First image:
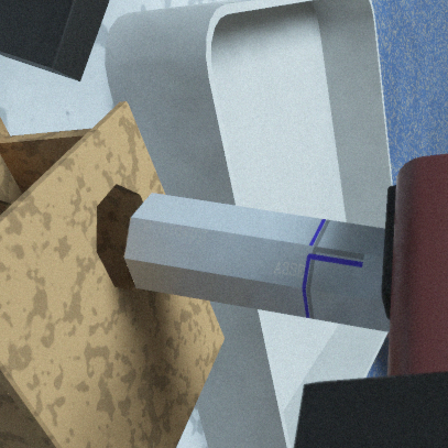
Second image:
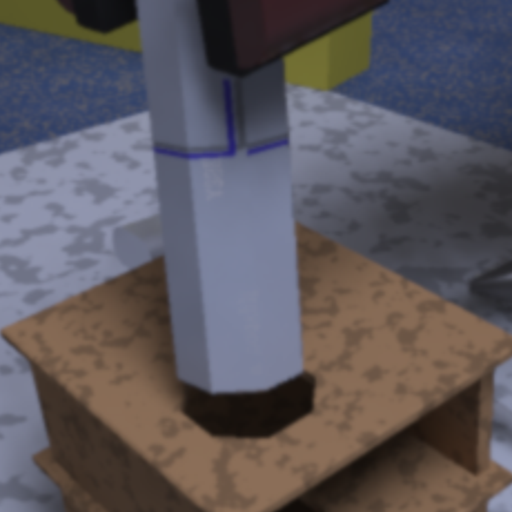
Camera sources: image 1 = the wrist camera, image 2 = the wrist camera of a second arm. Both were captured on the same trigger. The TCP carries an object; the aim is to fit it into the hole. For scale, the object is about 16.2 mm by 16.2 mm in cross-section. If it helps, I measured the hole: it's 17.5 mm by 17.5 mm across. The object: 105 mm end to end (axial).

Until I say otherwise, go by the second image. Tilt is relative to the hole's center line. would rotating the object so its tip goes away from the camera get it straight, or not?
yes

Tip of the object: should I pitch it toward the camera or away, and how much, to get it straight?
Away, 12.3°

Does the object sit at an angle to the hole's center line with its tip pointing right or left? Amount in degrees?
1.2° left

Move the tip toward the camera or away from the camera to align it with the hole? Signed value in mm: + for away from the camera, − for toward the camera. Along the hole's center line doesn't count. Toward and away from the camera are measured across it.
-0.8

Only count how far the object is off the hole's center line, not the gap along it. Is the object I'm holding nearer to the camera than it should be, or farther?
It's farther than it should be.
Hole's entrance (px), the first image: [127, 238]
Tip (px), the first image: [152, 241]
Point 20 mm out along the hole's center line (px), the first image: [238, 231]
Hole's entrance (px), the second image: [249, 394]
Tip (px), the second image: [241, 366]
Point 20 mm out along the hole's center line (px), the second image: [235, 267]
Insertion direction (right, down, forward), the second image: [0.06, 0.84, 0.54]
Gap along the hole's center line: 4.1 mm
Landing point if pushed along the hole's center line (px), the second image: [244, 391]
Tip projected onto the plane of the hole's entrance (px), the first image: [130, 243]

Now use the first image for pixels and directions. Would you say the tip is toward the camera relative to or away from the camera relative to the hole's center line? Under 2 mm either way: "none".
none
